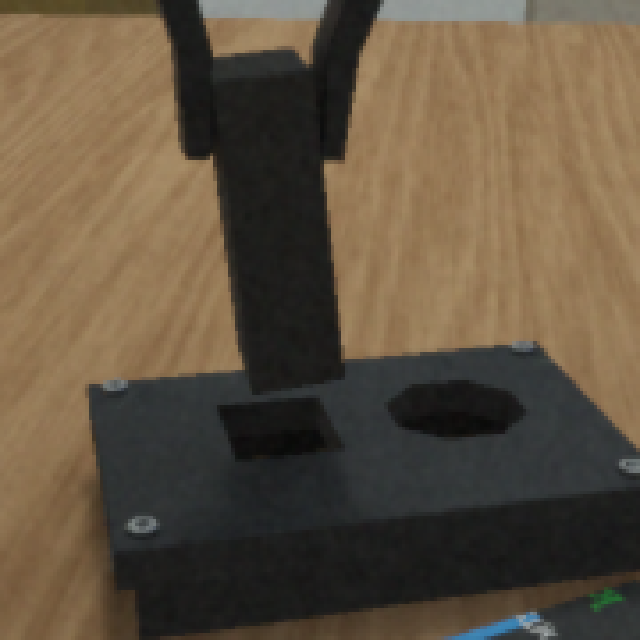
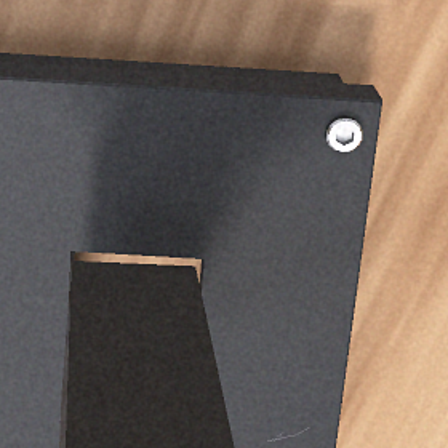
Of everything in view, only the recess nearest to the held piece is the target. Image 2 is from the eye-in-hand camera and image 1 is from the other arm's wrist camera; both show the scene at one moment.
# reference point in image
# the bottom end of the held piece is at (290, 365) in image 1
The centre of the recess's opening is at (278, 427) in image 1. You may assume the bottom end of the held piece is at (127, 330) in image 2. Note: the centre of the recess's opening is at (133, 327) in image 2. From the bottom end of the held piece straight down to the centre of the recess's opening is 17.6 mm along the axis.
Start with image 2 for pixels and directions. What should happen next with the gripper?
Swing the held piece's rear end 5° to the left, pivoting on its tip. Shift the held piece 10.6 mm further from the camera. Then push it straight in.
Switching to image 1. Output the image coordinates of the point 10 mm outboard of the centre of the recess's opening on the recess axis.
(277, 381)
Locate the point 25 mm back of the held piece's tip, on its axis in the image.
(275, 242)
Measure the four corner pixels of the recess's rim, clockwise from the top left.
(216, 406), (317, 395), (345, 449), (235, 461)
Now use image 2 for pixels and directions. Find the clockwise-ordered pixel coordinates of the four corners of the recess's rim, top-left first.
(70, 251), (204, 259), (193, 399), (65, 392)
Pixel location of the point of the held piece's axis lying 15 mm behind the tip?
(131, 396)
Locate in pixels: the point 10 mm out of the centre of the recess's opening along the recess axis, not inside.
(130, 363)
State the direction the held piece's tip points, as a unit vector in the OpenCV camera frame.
[-0.09, -0.30, 0.95]
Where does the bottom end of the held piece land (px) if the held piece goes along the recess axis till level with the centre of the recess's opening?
(132, 269)
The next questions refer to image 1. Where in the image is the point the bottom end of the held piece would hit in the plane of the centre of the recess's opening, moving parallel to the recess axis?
(291, 449)
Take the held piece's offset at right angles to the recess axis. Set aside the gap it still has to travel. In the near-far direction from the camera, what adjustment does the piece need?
Move it farther from the camera.
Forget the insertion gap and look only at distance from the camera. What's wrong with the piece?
Too close to the camera.
